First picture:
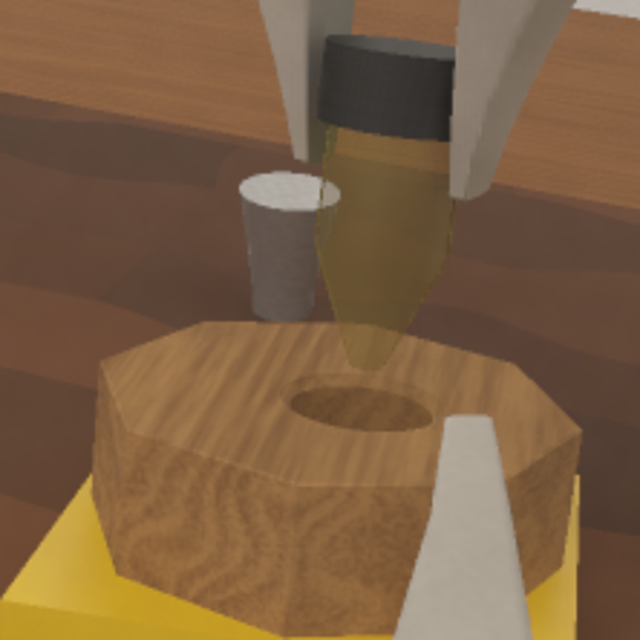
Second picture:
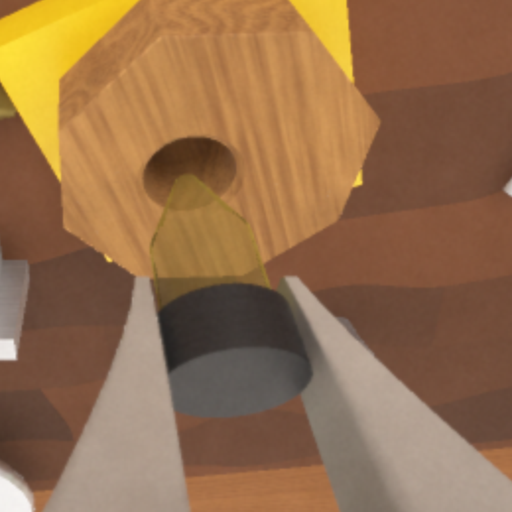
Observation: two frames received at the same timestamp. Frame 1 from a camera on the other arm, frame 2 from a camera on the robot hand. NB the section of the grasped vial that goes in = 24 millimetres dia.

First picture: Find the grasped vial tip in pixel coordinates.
x=365, y=366
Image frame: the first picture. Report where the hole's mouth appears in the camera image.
x=362, y=401
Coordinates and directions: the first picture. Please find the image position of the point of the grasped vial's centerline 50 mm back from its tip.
x=402, y=90
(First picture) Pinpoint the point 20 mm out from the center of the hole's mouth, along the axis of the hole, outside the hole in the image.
x=373, y=298
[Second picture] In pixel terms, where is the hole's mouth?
x=190, y=180
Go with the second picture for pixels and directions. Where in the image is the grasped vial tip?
x=185, y=182
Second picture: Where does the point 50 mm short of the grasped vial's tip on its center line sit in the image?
x=225, y=351
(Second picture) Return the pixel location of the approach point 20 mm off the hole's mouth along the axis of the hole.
x=203, y=228
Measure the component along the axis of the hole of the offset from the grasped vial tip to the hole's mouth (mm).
9.5 mm
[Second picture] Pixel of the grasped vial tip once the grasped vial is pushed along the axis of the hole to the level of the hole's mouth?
x=180, y=161
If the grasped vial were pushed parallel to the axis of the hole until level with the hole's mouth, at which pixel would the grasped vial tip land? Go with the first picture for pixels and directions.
x=360, y=415
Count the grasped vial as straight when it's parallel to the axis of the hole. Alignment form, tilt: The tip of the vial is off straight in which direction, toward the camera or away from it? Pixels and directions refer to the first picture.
The tip is off straight by 3° toward the camera.
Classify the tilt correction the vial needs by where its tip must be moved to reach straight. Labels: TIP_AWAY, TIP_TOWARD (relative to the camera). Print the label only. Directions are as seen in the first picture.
TIP_AWAY
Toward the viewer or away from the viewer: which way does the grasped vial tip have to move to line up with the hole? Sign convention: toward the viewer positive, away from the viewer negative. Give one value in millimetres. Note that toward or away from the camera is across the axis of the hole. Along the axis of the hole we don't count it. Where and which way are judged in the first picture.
-7.7
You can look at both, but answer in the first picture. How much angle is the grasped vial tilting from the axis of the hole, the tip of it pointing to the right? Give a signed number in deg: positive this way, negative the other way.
-1
